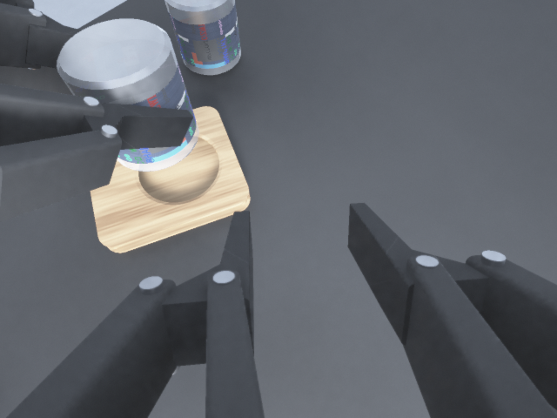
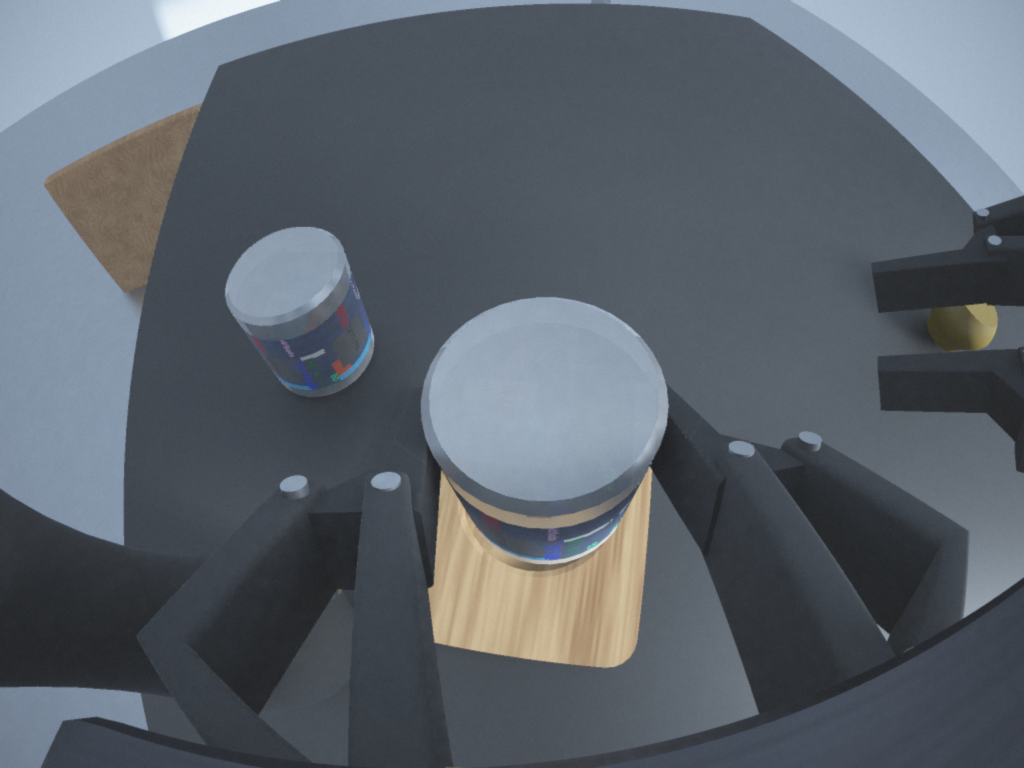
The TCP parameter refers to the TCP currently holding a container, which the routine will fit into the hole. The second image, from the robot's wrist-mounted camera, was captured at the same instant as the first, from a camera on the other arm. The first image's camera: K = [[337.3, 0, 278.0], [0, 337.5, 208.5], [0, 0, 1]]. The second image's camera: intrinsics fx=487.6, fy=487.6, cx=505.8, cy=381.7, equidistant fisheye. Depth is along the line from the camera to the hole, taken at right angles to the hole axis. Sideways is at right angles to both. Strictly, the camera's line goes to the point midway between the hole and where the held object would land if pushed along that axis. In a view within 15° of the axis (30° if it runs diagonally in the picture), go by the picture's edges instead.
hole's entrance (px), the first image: (178, 165)
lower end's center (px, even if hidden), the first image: (157, 140)
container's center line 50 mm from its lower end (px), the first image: (116, 55)
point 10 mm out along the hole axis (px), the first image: (174, 156)
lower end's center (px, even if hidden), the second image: (546, 484)
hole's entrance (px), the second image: (538, 497)
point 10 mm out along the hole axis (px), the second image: (540, 489)
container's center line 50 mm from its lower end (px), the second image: (544, 397)
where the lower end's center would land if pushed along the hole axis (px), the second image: (538, 509)
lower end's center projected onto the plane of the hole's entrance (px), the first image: (172, 169)
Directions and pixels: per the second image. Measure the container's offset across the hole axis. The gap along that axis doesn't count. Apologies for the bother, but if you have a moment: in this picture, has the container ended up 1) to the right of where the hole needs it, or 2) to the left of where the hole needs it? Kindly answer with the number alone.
1
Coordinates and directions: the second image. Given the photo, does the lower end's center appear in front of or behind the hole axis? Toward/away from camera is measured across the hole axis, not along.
in front
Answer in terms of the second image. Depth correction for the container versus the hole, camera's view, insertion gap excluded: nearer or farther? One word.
farther
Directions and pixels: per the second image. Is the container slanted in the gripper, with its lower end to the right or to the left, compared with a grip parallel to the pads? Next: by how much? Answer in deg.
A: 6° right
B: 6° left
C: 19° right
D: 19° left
A
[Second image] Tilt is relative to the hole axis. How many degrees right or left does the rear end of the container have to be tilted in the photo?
6° right.
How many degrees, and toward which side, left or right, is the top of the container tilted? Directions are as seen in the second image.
6 degrees, left
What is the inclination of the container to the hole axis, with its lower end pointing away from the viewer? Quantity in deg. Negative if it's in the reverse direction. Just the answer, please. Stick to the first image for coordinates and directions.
-6
